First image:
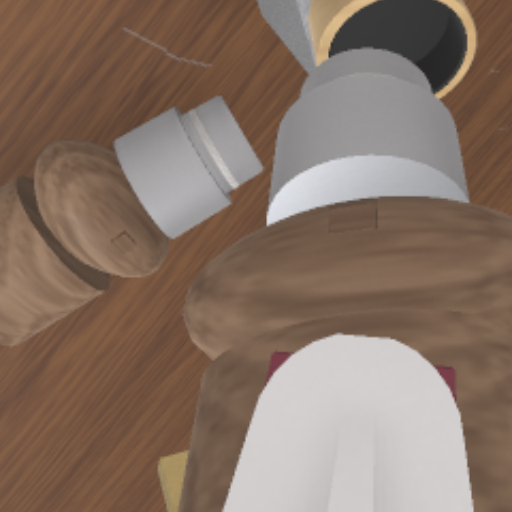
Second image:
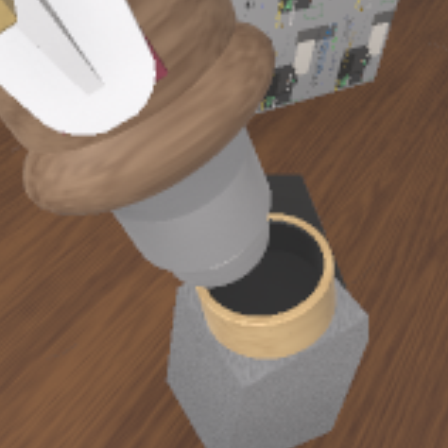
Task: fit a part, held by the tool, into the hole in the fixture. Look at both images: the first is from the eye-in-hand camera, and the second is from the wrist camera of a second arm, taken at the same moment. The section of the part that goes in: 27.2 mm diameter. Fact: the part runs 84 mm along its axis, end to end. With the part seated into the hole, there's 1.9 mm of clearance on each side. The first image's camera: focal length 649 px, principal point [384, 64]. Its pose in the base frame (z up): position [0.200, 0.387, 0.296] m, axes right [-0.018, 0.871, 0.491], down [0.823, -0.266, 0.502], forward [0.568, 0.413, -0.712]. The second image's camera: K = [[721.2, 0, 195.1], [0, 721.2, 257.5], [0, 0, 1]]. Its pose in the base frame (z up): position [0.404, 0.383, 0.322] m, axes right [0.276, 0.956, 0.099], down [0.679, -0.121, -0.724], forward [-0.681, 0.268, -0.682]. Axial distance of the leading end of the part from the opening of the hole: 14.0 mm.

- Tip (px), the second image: [217, 243]
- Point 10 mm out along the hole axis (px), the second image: [258, 241]
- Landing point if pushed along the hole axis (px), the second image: [226, 276]
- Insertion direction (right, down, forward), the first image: [-0.20, -0.61, 0.77]
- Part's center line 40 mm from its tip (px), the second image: [158, 133]
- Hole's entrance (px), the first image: [398, 55]

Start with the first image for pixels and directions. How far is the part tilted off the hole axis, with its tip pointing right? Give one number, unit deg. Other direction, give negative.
+8.9
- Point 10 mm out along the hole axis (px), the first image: [408, 83]
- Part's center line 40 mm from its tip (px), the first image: [370, 266]
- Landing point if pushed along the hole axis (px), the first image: [355, 57]

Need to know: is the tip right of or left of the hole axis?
Left

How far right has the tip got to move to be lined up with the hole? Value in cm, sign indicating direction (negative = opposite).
+0.9

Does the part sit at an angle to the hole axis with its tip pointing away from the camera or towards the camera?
Away

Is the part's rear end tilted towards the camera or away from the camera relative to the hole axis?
Towards

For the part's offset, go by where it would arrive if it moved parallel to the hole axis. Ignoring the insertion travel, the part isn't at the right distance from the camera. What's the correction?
Move it farther from the camera.

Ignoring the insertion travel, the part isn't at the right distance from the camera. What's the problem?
It's too close to the camera.
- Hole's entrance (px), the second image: [262, 265]
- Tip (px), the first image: [366, 98]

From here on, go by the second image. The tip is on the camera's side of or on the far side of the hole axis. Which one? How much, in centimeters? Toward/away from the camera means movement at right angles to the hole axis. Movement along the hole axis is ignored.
Camera's side, 0.1 cm

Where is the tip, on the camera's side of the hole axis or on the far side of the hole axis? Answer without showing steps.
Camera's side

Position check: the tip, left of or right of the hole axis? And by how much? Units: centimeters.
Left, 1.0 cm

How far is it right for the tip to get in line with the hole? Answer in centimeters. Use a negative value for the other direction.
+1.0
